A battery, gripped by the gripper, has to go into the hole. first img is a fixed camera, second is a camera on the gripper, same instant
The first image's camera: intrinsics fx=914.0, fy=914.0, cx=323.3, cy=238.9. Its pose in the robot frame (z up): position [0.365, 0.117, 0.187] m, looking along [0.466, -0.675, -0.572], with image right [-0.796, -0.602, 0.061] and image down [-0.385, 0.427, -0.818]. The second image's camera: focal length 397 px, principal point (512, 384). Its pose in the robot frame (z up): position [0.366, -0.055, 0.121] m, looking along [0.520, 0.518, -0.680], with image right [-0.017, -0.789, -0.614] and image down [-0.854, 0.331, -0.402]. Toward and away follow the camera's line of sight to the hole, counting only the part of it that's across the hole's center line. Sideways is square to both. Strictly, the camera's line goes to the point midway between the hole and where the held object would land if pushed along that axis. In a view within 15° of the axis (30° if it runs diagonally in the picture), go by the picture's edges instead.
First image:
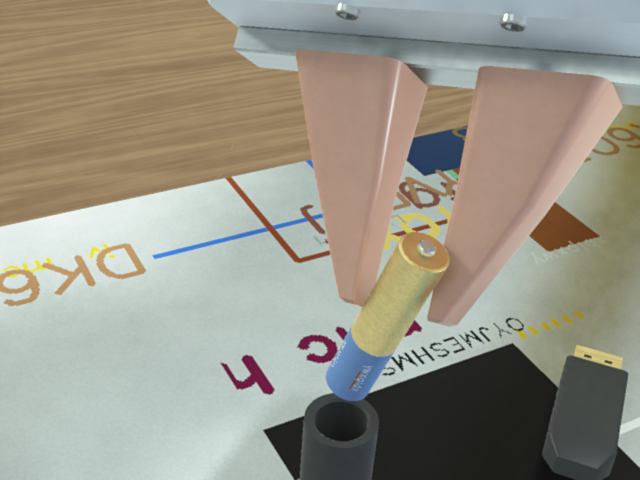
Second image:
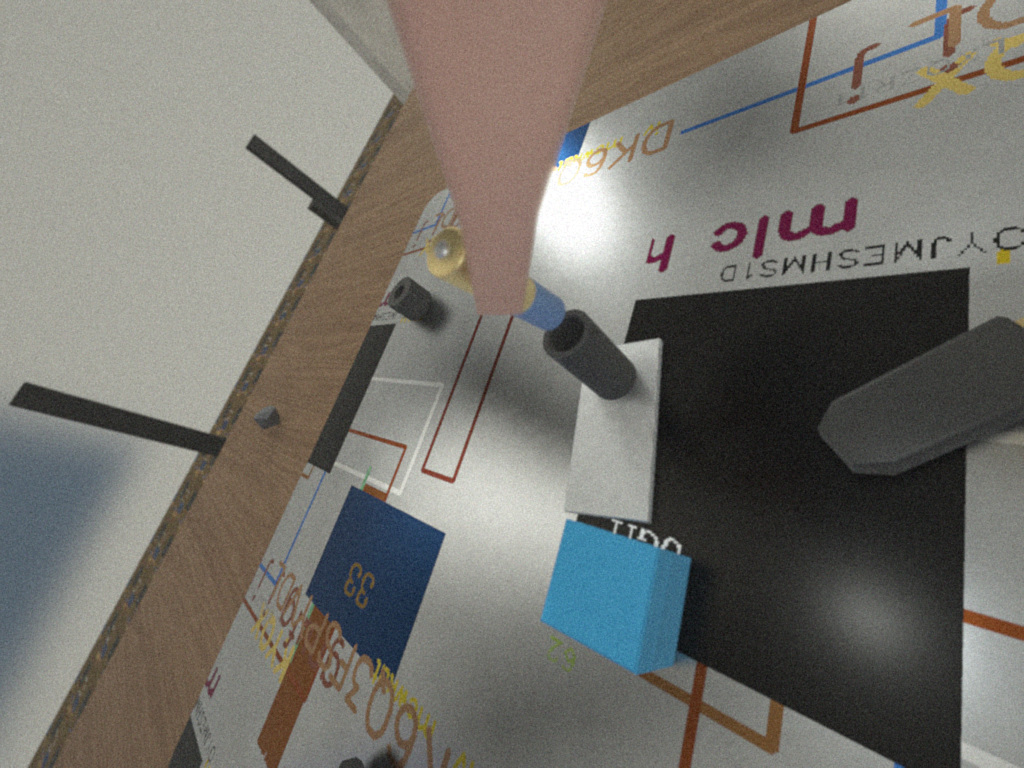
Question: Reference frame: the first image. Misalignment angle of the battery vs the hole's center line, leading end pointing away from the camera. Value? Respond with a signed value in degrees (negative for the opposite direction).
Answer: 8
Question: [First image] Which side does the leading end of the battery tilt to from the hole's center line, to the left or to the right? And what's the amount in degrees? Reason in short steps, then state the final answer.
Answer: Leading end at (347, 382)
30 mm back along its center line: (397, 297)
If it were straight, that would be at (358, 275)
The difference has a component of 41.0 px to the right
At about 4.94 px/mm, that's 41.0 / 4.94 = 8.3 mm
Its back end leans asin(8.3 / 30) = 16° that way, so its leading end points to the left
Final answer: 16° left
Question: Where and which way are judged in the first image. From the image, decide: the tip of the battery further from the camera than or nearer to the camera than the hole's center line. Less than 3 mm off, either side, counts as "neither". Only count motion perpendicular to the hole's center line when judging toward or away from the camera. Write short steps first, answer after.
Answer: The first image: leading end at (347, 382), hole at (341, 419)
The second image: leading end at (549, 313), hole at (565, 333)
Let g be the gap along the axis, d the offset away from the first image's camera, and s the offset to the right in the first image
s ≈ 0.4 mm
In the first image it looks 8.2 mm out along the axis: 0.7 g + 0.72 d = 8.2
In the second image it looks -1.0 mm across the axis (down is positive): -1.0 d - 0.02 s = -1.0
Solving: g = 10.7 mm, d = 1.0 mm
Final answer: neither
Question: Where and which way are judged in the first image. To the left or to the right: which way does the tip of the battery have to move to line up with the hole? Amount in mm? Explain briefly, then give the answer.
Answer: Leading end at (347, 382), hole at (341, 419)
Gap along the axis ≈ 10.7 mm
Pushed straight in, it lands at (343, 416)
Its miss has a component of 1.9 px to the right
Scale that way ≈ 4.37 px/mm
Offset = 1.9 / 4.37 = 0.4 mm
Final answer: 0.4 mm left
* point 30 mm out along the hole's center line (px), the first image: (351, 318)
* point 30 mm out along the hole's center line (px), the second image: (505, 276)
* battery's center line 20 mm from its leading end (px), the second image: (511, 290)
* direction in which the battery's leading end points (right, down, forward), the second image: [0.55, 0.13, 0.82]
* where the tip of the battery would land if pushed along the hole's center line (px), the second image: (568, 331)
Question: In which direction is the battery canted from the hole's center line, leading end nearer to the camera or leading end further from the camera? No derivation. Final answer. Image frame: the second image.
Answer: further
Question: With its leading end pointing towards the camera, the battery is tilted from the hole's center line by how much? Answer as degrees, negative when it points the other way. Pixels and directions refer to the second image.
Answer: -16
